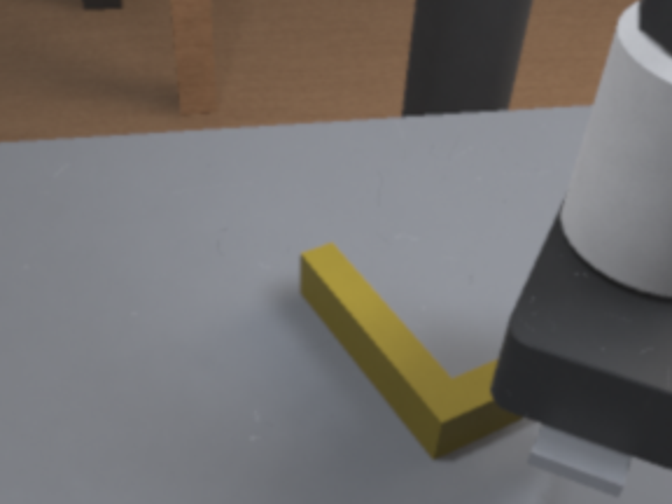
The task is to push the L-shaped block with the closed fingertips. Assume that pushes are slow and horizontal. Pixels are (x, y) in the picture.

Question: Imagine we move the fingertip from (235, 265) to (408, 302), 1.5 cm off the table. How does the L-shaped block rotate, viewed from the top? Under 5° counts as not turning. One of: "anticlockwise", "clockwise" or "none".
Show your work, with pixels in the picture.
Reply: In the picture, it goes mostly right.
The center of mass is at (400, 354). Projected to the push's height, it's at (401, 347).
The push's line passes above the center of mass.
Pushing right, above the center of mass, turns it clockwise.
Answer: clockwise
